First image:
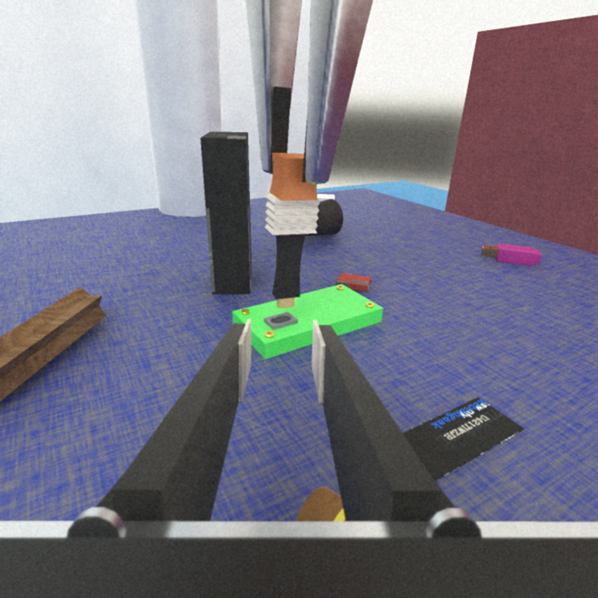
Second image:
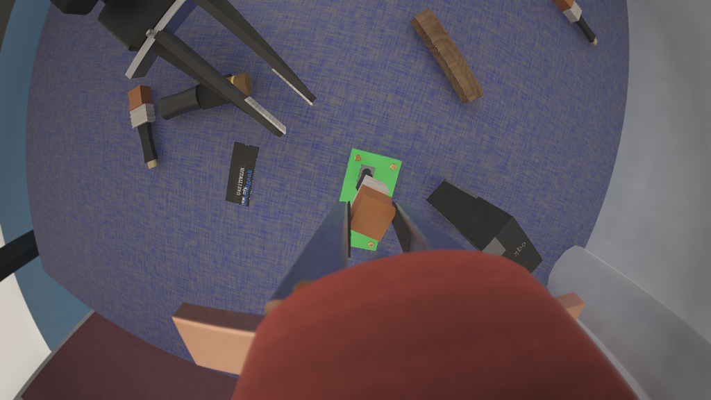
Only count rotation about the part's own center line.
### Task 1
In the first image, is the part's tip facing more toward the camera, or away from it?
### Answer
away

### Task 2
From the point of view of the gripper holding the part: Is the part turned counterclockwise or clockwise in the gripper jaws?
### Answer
clockwise

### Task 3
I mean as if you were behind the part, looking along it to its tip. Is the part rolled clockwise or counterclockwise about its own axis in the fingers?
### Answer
clockwise

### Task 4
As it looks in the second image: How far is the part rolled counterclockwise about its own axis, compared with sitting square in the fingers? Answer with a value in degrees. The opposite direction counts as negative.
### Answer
-23.3
